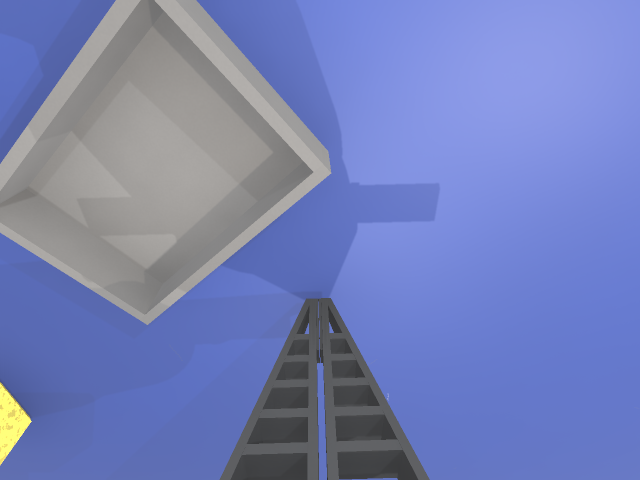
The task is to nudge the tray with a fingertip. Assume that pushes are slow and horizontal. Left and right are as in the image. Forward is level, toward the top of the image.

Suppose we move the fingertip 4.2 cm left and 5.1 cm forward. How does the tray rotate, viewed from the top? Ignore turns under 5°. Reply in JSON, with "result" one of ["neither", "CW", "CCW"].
{"result": "neither"}

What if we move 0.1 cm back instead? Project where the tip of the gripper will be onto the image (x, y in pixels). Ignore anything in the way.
(318, 305)

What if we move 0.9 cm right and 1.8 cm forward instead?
(339, 274)

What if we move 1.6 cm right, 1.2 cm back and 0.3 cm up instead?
(351, 327)
